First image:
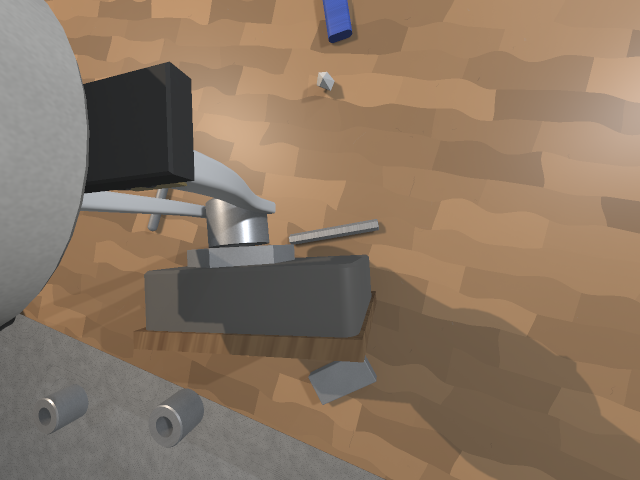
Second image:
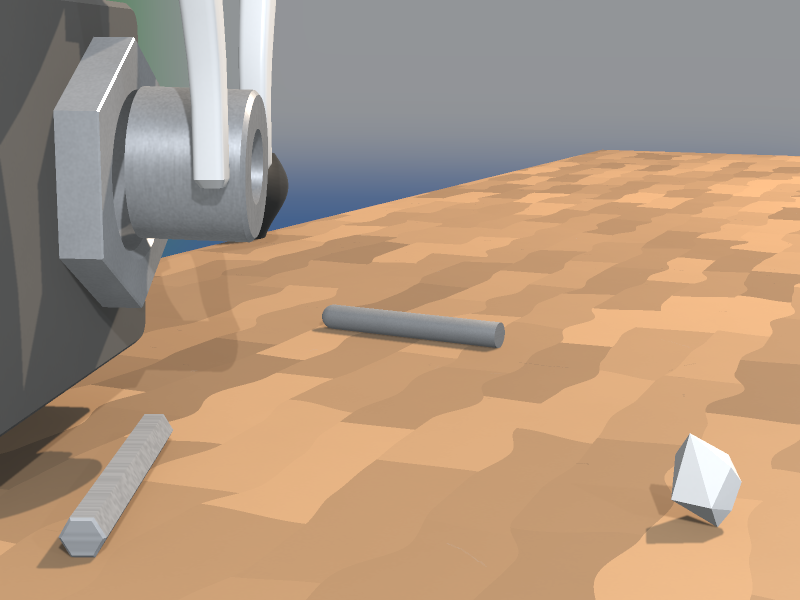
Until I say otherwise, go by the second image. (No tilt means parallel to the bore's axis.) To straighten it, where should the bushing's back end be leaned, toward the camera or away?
It should be leaned toward the camera.
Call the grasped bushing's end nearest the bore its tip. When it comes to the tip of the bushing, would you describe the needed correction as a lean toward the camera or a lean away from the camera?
Away
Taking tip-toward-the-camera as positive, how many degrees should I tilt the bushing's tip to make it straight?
-3 degrees
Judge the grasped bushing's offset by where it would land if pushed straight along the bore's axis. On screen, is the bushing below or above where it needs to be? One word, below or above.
above
